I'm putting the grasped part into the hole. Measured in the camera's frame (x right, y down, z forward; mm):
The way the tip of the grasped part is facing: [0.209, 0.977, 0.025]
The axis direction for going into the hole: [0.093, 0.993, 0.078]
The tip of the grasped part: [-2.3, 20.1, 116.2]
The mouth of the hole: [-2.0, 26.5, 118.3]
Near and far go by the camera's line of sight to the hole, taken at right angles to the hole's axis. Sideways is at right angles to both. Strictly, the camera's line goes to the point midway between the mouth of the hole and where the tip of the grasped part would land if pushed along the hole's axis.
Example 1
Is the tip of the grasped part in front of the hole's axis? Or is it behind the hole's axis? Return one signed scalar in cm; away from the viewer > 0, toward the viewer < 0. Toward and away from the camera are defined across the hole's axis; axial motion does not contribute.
-0.16

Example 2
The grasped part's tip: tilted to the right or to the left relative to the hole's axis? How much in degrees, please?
6.6 degrees right

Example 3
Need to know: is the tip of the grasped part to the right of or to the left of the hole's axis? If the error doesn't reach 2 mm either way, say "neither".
neither

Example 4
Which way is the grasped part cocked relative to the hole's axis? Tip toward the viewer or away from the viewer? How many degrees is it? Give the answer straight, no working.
3.2 degrees toward
